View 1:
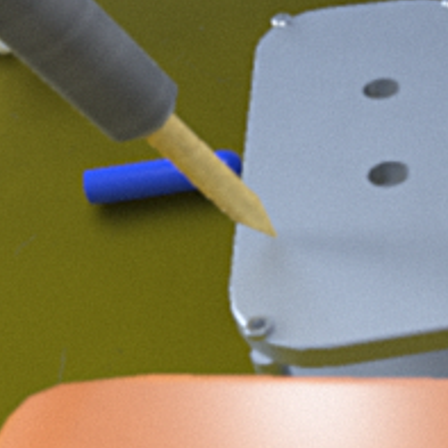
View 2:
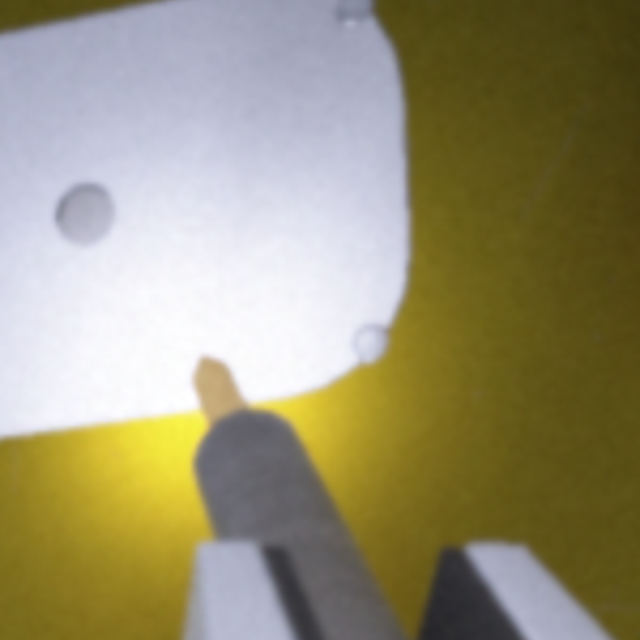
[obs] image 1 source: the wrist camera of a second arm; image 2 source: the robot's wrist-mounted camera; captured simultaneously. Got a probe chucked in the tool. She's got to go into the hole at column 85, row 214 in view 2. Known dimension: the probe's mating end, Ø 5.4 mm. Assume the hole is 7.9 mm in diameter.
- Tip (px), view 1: (275, 236)
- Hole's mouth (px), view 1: (388, 173)
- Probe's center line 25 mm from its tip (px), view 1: (179, 145)
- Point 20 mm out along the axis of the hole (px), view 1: (372, 82)
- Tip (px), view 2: (202, 355)
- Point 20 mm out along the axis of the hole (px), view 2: (69, 190)
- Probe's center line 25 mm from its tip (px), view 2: (233, 430)
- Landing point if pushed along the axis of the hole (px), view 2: (202, 356)
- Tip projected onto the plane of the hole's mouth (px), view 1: (275, 237)
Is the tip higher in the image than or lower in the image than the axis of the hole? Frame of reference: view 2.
Lower
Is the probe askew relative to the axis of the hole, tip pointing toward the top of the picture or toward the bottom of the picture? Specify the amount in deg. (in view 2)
20.8 degrees up
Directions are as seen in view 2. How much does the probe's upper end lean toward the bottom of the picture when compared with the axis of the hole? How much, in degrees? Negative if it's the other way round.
20.8
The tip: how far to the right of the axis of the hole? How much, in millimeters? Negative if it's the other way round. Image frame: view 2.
16.0
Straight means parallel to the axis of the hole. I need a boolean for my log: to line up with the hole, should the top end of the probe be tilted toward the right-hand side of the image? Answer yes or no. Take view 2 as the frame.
no
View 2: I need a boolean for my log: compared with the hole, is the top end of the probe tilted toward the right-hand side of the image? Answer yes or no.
yes
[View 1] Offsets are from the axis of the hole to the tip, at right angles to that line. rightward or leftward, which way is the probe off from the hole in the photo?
leftward
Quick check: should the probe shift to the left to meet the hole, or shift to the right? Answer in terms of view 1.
It should shift to the right.
